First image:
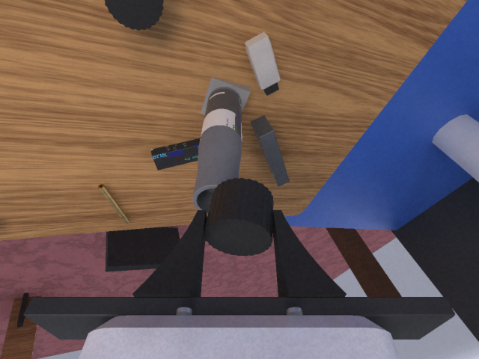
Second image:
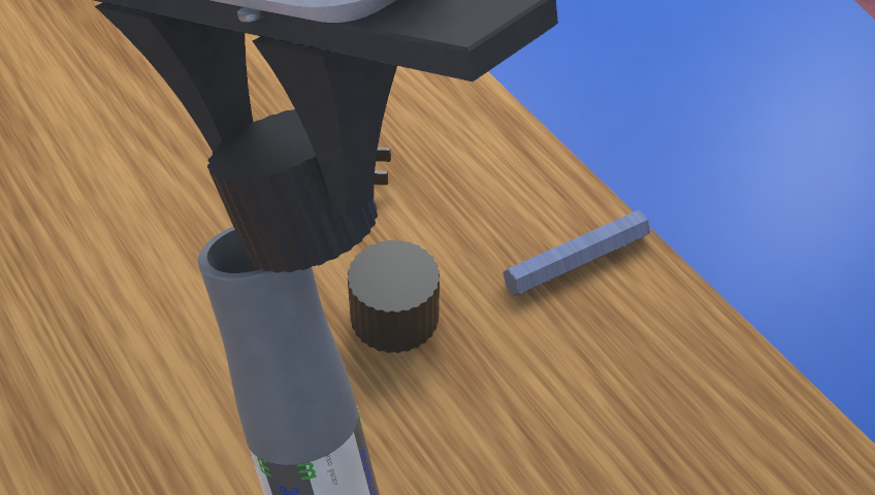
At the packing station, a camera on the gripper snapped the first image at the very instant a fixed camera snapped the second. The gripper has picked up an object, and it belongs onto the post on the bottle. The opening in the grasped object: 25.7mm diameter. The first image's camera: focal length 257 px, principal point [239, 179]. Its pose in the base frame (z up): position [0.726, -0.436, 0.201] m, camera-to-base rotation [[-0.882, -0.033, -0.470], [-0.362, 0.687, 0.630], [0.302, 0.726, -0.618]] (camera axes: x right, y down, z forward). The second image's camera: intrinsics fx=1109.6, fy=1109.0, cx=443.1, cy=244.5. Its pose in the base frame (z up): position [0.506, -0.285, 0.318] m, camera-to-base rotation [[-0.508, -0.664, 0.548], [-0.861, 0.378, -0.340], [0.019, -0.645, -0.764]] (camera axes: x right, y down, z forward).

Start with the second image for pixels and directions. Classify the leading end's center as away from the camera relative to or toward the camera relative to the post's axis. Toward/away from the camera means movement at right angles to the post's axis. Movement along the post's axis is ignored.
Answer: toward
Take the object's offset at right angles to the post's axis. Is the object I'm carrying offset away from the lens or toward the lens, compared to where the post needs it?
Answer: It's offset toward the lens.
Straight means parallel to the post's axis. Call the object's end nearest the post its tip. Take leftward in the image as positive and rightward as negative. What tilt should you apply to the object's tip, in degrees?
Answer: 6.5°
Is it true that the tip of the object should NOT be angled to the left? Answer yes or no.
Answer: no
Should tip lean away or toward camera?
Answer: away
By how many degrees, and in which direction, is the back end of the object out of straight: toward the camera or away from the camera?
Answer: 3.1°, away from the camera
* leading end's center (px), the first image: [242, 199]
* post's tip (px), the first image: [215, 201]
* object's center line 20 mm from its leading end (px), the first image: [238, 232]
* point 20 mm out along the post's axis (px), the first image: [212, 231]
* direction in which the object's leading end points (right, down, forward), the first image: [0.11, -0.72, 0.69]
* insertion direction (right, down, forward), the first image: [0.00, -0.68, 0.74]
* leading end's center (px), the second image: [311, 231]
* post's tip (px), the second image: [250, 247]
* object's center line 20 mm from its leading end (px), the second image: [281, 156]
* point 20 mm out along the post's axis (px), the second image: [229, 174]
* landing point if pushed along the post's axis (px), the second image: [316, 248]
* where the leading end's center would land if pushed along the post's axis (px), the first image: [242, 192]
